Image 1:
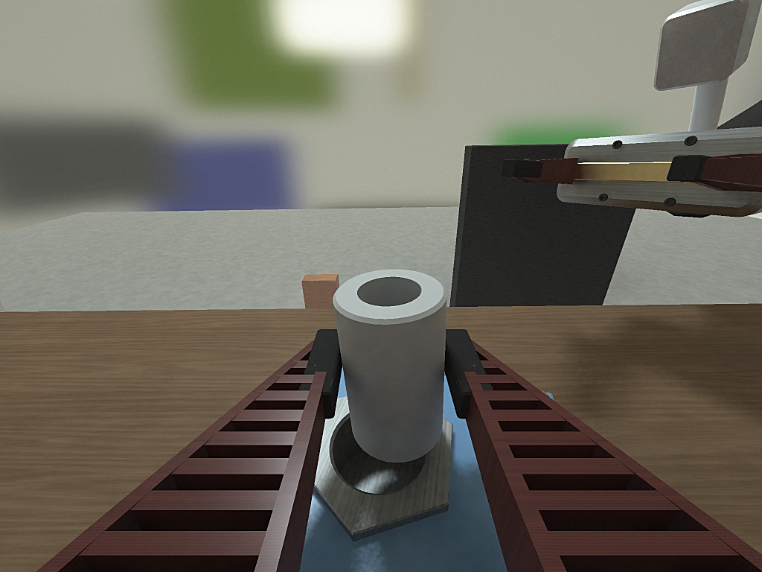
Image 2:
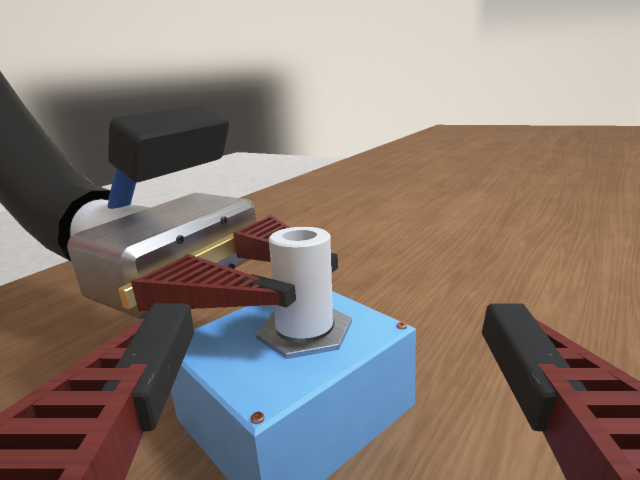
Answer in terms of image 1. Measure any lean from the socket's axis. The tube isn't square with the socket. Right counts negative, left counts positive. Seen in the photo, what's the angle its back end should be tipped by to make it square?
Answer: -3°

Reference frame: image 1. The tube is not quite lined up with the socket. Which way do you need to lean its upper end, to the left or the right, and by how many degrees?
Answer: To the right, 3°

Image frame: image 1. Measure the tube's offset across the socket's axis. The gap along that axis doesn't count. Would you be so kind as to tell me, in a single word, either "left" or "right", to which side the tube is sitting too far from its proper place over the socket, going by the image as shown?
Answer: right

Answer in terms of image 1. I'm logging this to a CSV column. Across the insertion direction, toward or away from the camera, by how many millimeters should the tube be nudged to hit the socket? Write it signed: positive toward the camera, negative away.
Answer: 4.6

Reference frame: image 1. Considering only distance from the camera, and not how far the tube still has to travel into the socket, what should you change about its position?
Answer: Move it closer to the camera

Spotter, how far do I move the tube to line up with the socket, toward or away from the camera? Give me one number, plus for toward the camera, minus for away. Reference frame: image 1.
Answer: +4.6 mm
